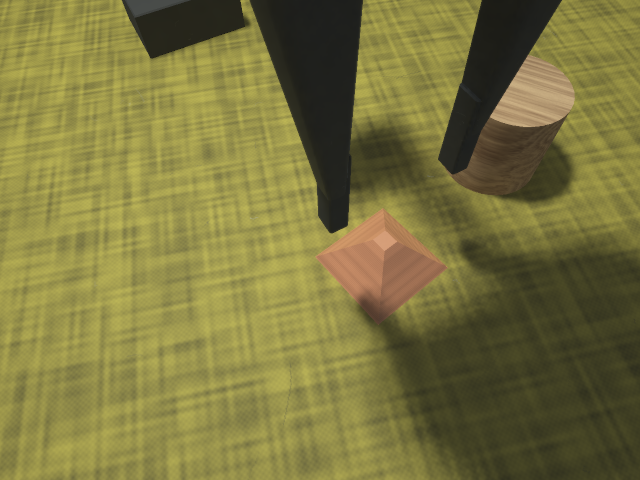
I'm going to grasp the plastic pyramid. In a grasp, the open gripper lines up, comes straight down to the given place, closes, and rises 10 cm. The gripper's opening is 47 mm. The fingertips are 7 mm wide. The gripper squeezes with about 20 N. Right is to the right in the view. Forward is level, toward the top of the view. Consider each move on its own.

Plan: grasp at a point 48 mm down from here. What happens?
It slips out of the fingers as they lift.

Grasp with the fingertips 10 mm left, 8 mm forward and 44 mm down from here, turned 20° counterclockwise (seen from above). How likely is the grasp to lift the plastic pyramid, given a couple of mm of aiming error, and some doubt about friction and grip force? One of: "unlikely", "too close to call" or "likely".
unlikely

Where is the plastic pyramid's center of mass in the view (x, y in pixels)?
[382, 256]

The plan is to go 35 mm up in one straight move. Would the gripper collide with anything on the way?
No

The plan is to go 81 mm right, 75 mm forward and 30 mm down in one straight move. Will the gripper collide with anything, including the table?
Yes.
